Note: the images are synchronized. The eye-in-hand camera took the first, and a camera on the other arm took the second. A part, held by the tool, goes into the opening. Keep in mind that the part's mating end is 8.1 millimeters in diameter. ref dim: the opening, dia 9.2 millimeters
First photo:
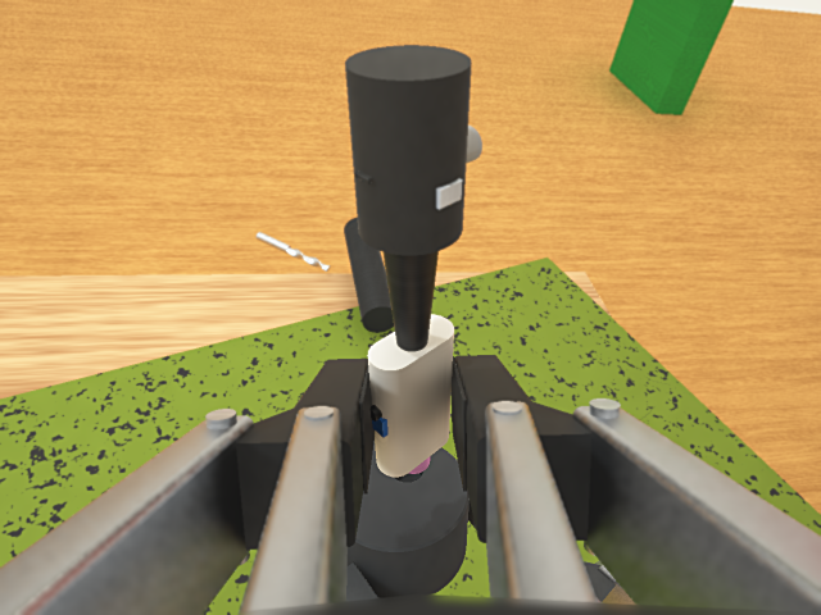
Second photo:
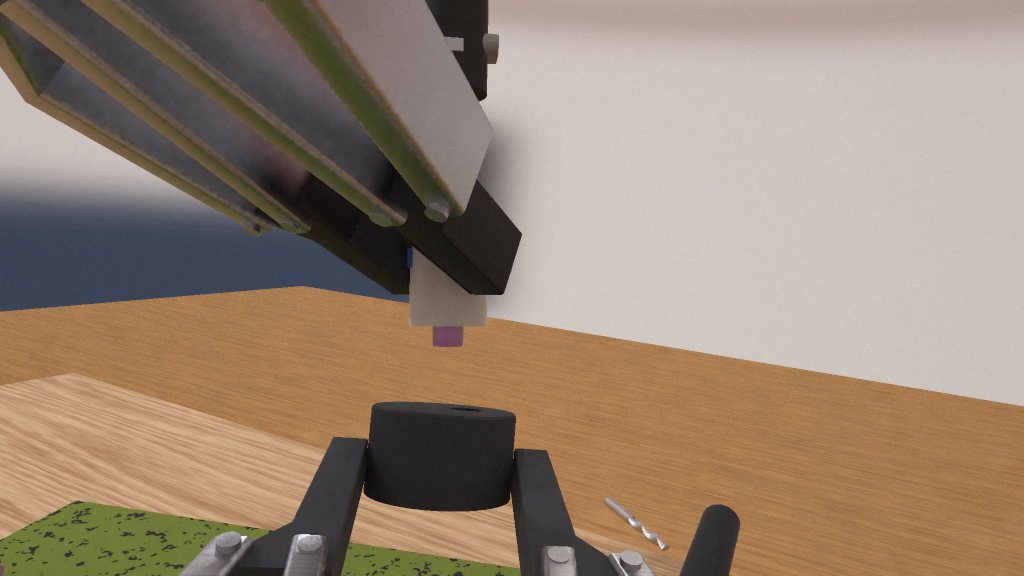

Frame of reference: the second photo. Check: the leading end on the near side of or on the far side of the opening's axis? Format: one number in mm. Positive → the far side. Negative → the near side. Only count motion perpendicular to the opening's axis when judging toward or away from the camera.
-10.8
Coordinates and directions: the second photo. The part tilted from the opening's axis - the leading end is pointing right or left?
right
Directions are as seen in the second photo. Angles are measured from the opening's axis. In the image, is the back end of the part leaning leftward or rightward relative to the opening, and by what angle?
Leftward, 4°
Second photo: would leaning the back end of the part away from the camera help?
yes
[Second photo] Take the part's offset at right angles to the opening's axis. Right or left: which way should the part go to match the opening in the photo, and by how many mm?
Right, 6.5 mm
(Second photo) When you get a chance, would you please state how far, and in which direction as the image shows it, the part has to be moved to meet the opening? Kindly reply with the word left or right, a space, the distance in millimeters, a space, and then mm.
right 6.5 mm
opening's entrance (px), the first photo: (407, 469)
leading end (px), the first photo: (413, 460)
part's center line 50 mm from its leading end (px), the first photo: (411, 301)
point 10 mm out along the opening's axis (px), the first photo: (406, 443)
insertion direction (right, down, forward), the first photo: [0.02, 0.85, 0.53]
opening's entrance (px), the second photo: (466, 409)
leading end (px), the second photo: (447, 345)
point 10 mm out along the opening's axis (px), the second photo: (469, 373)
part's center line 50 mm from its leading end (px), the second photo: (451, 156)
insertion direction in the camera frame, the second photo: [-0.08, 0.99, -0.10]
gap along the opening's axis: 16.9 mm
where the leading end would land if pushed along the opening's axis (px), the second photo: (441, 410)
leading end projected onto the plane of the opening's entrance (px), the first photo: (414, 505)
